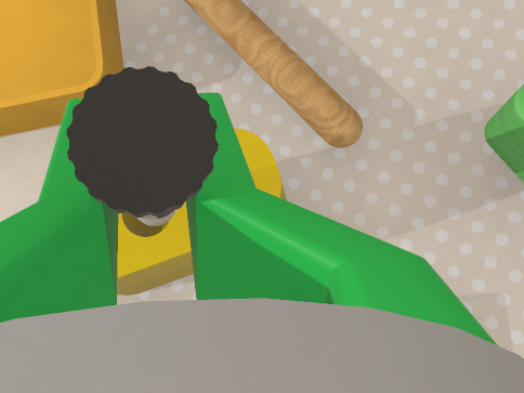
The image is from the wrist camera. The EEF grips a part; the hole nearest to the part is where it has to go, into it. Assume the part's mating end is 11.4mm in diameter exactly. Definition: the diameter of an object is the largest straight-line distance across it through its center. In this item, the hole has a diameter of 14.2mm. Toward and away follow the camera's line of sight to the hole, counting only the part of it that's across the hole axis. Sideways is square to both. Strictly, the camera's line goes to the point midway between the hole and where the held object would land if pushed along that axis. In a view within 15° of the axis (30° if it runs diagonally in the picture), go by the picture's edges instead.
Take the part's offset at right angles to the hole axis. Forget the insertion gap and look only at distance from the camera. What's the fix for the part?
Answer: Move it away from the camera.
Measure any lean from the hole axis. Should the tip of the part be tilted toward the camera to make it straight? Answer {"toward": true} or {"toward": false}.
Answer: {"toward": true}
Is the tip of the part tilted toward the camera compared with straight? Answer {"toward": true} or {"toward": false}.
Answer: {"toward": false}
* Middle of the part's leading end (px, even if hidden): [154, 204]
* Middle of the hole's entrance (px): [146, 211]
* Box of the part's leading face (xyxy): [135, 184, 174, 223]
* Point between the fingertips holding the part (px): [149, 156]
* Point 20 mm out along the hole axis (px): [124, 199]
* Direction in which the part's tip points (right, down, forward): [-0.11, 0.13, 0.99]
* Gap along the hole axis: 0.0093 m
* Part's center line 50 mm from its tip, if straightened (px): [84, 160]
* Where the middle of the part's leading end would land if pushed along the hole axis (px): [163, 209]
